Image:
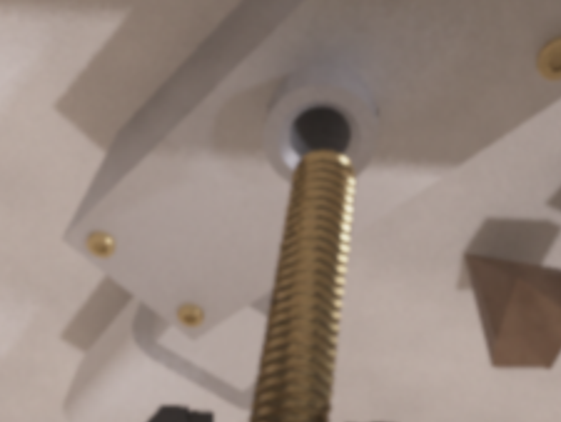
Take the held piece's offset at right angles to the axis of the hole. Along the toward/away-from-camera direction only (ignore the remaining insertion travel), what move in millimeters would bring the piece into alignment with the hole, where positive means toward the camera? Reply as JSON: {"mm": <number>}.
{"mm": -2}
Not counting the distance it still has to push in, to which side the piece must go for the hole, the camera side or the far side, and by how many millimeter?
To the far side, 2 mm.
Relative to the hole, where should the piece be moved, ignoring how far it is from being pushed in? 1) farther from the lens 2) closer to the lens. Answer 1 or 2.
1
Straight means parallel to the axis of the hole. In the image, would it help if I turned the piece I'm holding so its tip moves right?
No
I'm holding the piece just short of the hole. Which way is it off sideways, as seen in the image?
Right.
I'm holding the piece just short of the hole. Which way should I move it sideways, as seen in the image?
Left.
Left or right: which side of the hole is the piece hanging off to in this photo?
right
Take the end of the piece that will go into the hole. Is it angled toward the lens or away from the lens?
Toward the lens
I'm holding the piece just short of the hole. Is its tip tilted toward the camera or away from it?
Toward the camera.
